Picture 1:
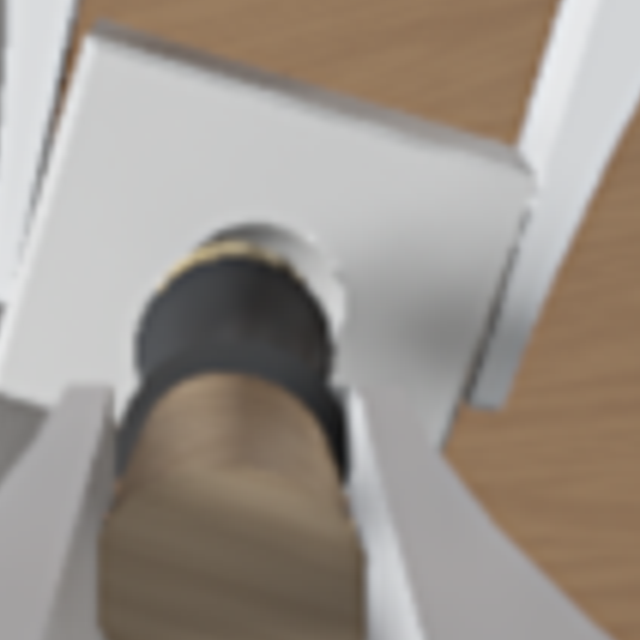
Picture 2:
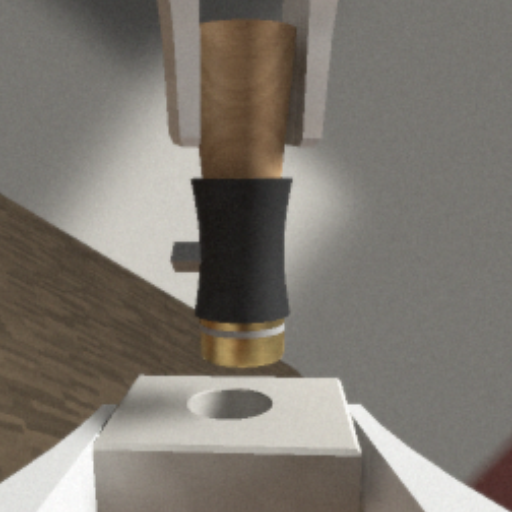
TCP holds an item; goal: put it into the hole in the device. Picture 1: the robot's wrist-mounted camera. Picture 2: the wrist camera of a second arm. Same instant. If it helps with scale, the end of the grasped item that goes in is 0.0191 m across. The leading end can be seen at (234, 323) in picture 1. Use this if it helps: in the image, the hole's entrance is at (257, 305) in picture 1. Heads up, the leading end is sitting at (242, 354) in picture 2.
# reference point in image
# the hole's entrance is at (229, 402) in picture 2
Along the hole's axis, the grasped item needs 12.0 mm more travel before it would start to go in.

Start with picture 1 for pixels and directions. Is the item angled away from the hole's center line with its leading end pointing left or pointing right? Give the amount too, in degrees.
0°

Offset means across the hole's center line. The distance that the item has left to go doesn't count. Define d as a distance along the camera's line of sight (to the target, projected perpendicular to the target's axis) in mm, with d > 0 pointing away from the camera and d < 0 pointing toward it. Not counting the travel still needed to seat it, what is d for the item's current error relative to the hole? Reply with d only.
-2

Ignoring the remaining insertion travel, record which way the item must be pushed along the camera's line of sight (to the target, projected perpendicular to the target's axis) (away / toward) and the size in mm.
Away, 2 mm
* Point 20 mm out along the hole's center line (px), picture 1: (259, 360)
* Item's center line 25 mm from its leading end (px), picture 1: (233, 401)
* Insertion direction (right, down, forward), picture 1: [0.02, -0.25, 0.97]
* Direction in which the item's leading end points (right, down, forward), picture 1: [0.02, -0.25, 0.97]
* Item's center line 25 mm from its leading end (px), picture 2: (241, 244)
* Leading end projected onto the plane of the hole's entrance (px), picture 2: (242, 403)
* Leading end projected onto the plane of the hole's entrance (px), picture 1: (234, 292)

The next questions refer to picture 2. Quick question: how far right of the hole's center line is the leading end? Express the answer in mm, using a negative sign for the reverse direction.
3

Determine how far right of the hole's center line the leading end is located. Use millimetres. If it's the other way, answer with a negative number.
3

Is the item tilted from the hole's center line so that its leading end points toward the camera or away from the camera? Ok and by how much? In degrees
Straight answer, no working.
0°
